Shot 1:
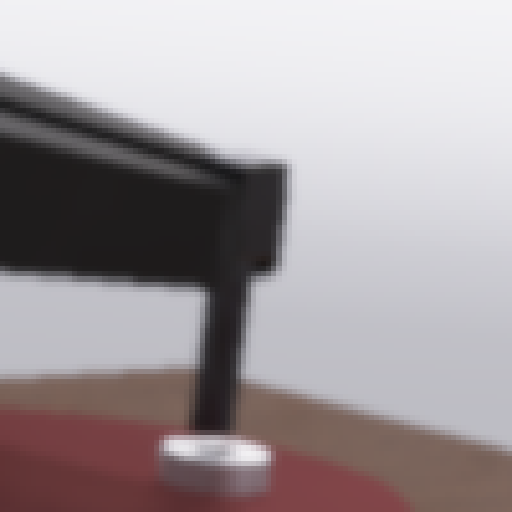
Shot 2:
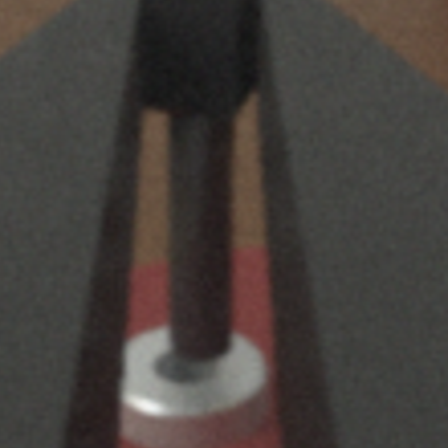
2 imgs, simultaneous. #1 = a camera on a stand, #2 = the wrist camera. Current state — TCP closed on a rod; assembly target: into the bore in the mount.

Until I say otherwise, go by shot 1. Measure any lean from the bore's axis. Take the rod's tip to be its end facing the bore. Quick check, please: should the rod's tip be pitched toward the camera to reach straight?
Yes

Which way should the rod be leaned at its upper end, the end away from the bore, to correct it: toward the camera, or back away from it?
Back away from it

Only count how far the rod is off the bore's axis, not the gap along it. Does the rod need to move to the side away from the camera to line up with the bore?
Yes

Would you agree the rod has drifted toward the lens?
Yes

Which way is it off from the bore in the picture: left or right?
Left

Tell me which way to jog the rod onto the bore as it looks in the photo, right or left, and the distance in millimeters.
Right, 1 millimeter

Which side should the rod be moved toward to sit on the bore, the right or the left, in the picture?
right
